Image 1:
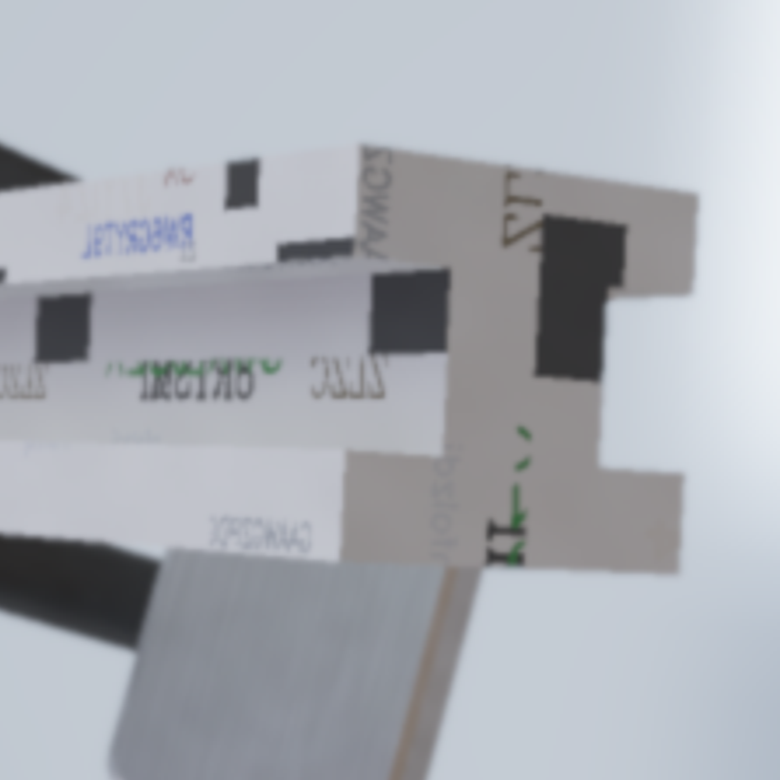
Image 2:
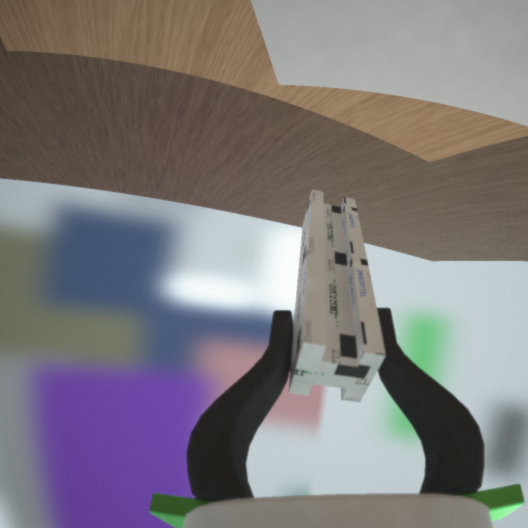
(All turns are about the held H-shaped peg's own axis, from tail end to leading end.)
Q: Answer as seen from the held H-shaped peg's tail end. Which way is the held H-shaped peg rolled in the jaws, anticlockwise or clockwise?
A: clockwise
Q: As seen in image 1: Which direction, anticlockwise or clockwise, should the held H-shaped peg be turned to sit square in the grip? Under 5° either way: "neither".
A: clockwise
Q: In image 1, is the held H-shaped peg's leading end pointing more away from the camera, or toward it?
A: toward
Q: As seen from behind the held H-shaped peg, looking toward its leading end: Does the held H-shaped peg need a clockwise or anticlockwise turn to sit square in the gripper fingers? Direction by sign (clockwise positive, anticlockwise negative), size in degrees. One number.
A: -16
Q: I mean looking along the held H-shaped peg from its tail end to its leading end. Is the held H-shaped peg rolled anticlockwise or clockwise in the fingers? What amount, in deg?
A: clockwise, 16°
